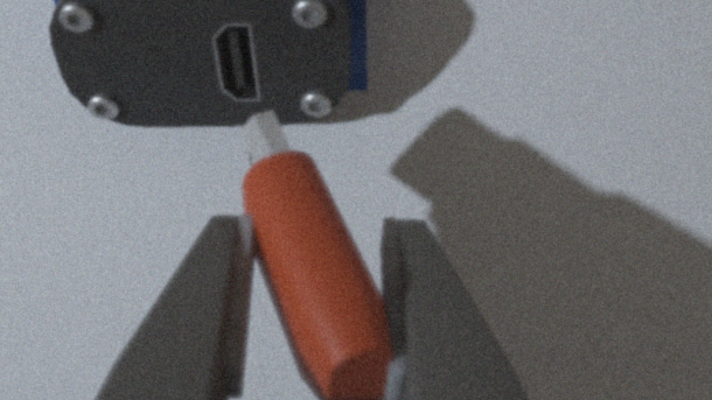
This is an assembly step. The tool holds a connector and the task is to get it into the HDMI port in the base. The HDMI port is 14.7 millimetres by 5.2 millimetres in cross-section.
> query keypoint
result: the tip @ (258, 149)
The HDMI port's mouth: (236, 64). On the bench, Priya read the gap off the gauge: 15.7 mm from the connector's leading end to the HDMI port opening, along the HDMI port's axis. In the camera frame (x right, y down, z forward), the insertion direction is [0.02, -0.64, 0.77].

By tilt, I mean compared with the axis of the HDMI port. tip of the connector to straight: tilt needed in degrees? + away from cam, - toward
-4°
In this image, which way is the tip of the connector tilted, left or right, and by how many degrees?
Left, 22 degrees
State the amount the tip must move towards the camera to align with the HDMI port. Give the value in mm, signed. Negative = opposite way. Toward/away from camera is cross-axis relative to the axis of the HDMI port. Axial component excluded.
1.2
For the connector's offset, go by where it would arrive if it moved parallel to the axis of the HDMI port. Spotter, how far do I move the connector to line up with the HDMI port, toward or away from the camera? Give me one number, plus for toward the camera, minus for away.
+1.2 mm
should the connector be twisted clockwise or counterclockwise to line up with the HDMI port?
counterclockwise
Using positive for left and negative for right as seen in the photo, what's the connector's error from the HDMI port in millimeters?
-4.9 mm
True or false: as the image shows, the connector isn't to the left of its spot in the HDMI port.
True
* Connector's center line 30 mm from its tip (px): (336, 328)
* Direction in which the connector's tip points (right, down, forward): [-0.36, -0.60, 0.72]
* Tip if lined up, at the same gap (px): (223, 138)
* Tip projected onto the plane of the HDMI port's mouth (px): (267, 74)
